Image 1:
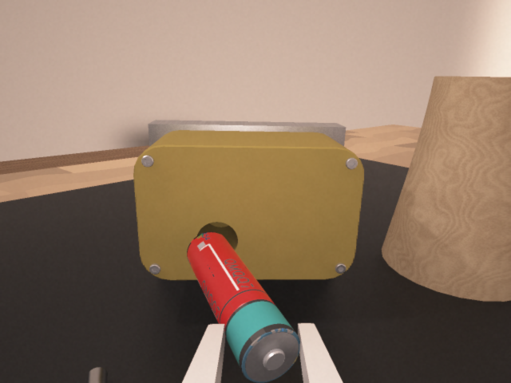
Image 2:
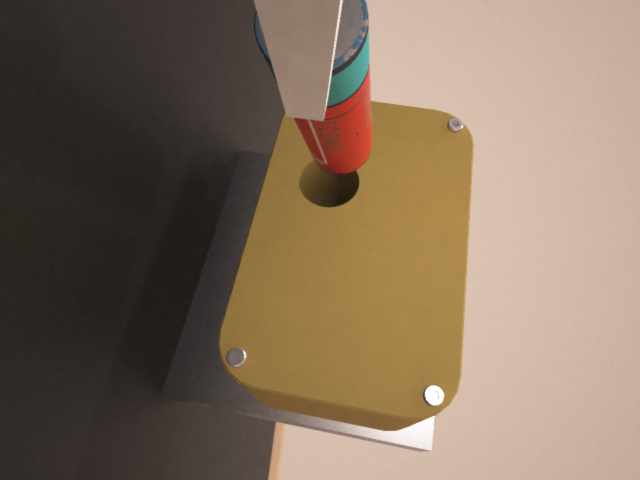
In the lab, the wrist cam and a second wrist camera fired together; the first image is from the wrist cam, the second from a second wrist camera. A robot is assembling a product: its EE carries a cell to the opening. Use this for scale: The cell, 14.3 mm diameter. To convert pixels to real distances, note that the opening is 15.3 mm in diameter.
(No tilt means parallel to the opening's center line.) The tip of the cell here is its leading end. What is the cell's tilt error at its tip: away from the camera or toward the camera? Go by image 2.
The tip is off by 20° away from the camera.
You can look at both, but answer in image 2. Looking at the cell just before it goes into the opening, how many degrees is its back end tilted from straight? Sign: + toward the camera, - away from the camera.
+20°
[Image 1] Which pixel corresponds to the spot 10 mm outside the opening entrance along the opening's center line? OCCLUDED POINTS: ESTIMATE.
[215, 253]
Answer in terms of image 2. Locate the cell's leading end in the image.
[341, 144]
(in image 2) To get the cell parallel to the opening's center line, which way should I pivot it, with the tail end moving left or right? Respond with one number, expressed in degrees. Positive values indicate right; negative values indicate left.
6
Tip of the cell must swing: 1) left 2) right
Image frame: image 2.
1
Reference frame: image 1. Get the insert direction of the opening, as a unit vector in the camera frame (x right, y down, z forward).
[-0.05, -0.30, 0.95]
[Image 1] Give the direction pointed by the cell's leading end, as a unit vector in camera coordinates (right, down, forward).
[-0.40, -0.33, 0.86]
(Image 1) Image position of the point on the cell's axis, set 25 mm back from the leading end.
[233, 292]
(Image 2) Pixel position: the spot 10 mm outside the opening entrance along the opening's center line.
[329, 157]
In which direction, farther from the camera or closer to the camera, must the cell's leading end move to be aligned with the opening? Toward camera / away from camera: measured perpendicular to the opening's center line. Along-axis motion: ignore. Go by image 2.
closer
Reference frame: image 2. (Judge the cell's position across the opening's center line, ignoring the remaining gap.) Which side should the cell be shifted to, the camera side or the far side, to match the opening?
The camera side, 2.2 mm.
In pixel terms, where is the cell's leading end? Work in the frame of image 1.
[207, 250]
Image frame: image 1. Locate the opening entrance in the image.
[217, 241]
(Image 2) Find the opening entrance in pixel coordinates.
[329, 181]
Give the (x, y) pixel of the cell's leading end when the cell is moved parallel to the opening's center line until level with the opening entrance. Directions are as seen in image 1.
[210, 235]
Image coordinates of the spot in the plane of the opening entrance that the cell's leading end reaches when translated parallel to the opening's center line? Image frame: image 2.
[339, 174]
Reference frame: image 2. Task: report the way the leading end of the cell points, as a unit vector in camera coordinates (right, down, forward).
[0.12, 0.10, 0.99]
